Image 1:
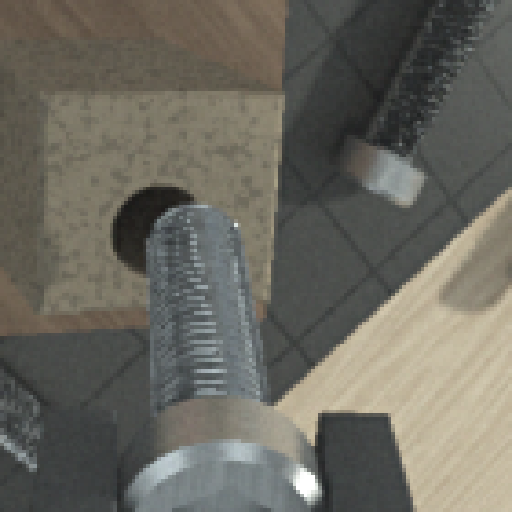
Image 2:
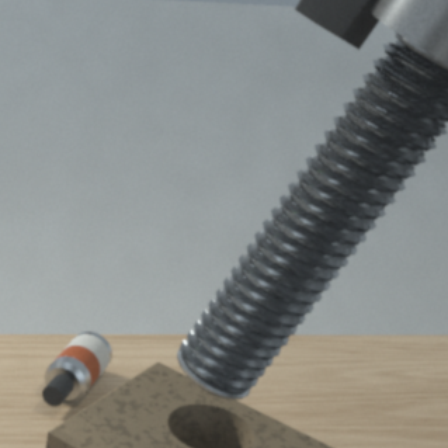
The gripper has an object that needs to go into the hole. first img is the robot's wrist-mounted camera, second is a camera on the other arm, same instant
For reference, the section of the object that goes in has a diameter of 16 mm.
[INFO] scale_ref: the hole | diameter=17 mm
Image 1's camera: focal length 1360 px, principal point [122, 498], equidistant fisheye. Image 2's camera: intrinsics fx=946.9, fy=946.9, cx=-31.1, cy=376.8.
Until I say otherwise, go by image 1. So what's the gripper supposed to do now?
Swing the object's tail end 16° right and 9° up in the image, pivoting on its tip. Shift the object 2.3 mm left and 1.0 mm down in the image. Then guide it straight in.
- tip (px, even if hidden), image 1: [195, 244]
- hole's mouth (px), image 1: [158, 231]
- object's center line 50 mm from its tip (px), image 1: [210, 408]
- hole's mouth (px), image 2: [210, 428]
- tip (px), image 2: [211, 373]
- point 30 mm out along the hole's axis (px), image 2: [246, 295]
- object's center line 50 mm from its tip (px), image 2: [374, 146]
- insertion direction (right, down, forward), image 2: [-0.08, 0.83, 0.55]
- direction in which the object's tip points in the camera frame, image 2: [-0.38, 0.73, 0.56]
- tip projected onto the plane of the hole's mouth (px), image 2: [197, 425]
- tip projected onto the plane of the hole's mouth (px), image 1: [171, 225]
